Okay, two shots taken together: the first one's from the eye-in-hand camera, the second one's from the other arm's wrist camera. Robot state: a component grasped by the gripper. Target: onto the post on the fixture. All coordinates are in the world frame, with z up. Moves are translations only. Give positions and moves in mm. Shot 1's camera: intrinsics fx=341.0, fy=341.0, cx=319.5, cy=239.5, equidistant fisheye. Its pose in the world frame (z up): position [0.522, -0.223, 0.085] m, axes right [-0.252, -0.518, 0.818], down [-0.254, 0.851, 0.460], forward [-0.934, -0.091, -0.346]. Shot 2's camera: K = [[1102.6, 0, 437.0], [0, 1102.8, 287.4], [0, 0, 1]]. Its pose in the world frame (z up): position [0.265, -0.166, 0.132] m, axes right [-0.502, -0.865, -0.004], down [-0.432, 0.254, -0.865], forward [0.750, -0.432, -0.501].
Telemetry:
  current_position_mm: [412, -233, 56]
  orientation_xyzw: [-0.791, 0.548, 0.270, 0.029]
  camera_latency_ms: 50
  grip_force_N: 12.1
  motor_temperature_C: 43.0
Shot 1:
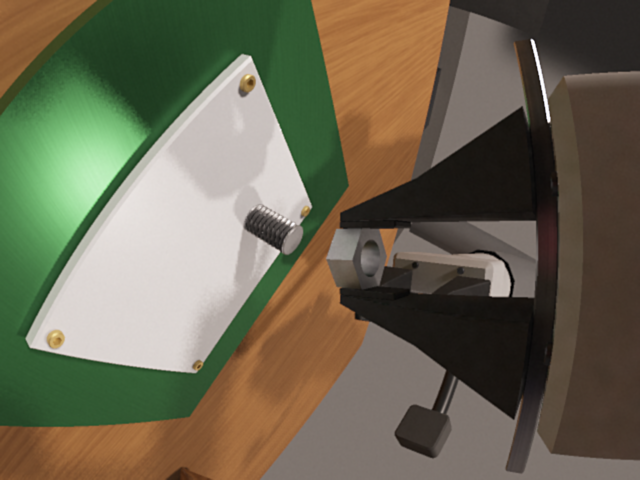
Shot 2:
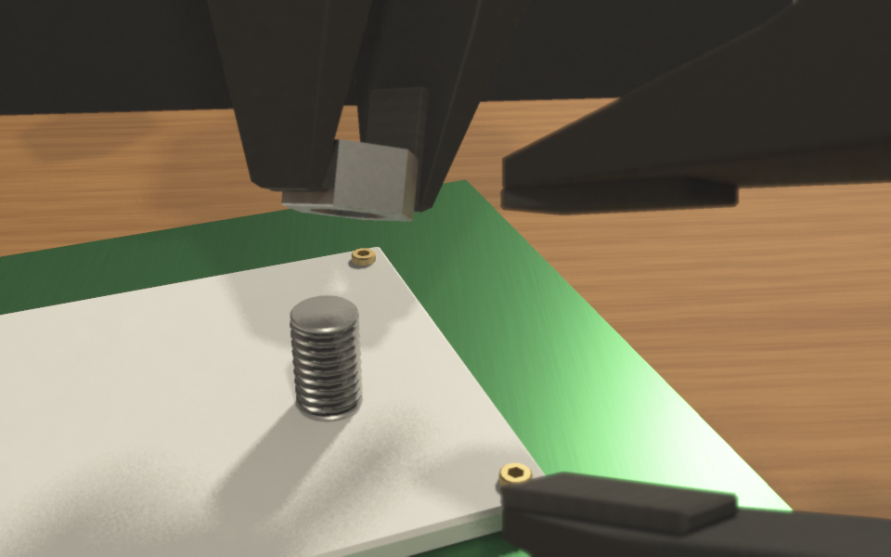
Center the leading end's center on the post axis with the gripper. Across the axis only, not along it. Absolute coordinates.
[415, -229, 56]
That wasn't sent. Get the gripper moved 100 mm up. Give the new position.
[412, -233, 156]
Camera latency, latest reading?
50 ms
